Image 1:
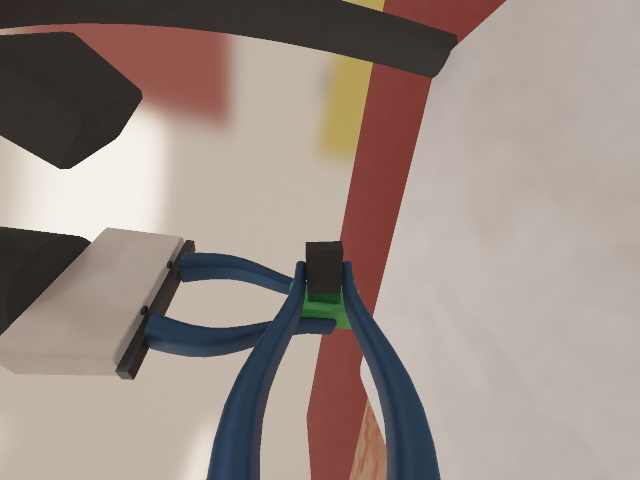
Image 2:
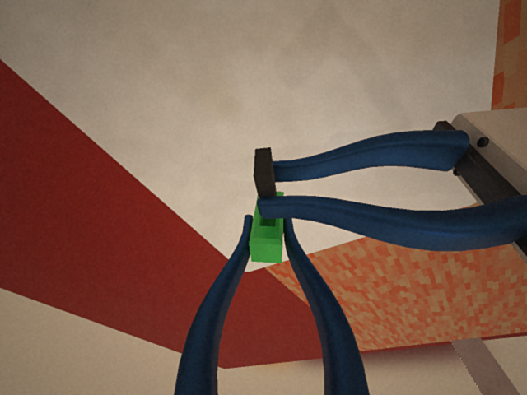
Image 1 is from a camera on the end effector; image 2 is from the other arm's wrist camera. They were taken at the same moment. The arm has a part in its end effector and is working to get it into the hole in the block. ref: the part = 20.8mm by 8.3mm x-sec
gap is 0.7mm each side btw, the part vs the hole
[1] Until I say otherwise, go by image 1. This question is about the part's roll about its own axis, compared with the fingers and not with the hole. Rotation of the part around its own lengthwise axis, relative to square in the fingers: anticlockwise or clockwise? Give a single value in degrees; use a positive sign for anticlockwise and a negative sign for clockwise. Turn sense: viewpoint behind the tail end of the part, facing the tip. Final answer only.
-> 4

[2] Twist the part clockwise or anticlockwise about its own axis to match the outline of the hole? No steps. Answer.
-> Clockwise

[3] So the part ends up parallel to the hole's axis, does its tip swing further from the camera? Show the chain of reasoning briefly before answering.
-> Tip at (323, 288)
30 mm back along its center line: (324, 252)
If it were straight, that would be at (332, 255)
The difference has a component of 1.9 px further from the camera
At about 1.21 px/mm, that's 1.9 / 1.21 = 1.6 mm
Its tail end leans asin(1.6 / 30) = 3° that way, so its tip points nearer to the camera
Final answer: Yes

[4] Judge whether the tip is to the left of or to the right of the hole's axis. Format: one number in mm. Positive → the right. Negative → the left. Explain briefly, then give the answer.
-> Tip at (323, 288), hole at (324, 296)
Gap along the axis ≈ 9.2 mm
Pushed straight in, it lands at (321, 297)
Its miss has a component of 2.5 px to the left
Scale that way ≈ 1.49 px/mm
Offset = 2.5 / 1.49 = 1.7 mm
Final answer: -1.7

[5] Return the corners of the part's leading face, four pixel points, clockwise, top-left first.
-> (307, 284), (339, 283), (340, 293), (307, 294)

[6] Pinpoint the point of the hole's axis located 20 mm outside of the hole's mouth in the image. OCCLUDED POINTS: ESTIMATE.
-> (329, 276)

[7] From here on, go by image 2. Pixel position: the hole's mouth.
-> (268, 212)

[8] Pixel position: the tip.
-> (270, 204)

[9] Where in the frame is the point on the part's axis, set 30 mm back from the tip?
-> (263, 167)

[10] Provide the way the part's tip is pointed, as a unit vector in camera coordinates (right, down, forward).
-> [0.13, 0.63, 0.77]

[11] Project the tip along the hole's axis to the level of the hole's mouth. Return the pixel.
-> (270, 214)

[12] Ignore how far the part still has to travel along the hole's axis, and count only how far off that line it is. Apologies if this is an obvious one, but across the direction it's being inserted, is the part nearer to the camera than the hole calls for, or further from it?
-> nearer

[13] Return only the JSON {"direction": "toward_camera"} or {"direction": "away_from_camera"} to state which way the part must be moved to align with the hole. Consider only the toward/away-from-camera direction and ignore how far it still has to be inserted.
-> {"direction": "away_from_camera"}

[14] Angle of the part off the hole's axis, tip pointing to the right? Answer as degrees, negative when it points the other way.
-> 6

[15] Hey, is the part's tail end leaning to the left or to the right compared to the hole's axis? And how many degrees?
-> Left, 6 degrees
